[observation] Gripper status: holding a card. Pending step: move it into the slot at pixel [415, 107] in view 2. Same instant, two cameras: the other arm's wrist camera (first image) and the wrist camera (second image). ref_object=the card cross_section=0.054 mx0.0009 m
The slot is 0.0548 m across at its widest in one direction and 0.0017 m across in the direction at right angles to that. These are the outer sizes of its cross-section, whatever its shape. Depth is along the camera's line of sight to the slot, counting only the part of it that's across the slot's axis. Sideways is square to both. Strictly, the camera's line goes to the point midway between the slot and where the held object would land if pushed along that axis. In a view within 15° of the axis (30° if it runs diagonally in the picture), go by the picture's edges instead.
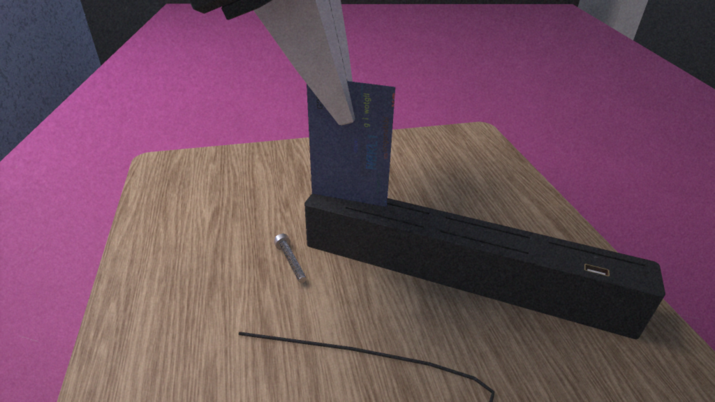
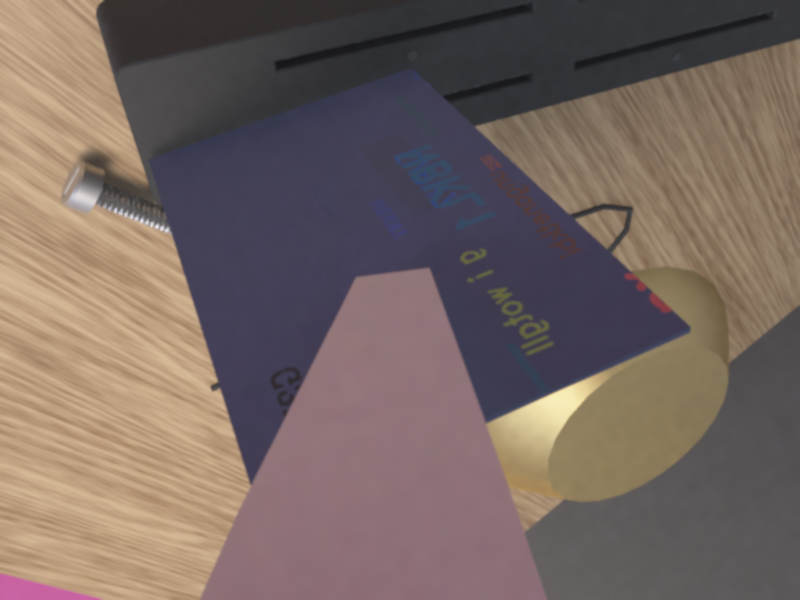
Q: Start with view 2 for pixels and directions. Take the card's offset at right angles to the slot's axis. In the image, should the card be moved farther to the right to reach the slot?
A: Yes
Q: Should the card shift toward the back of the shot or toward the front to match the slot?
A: Toward the back
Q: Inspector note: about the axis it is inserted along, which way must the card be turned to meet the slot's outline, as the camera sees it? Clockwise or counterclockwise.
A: clockwise
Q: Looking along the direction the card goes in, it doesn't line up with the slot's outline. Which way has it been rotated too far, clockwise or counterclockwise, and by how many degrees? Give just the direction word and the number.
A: counterclockwise 5.6
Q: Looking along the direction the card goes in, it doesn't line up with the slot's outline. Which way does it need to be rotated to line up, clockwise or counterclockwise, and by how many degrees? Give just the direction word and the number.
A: clockwise 5.6
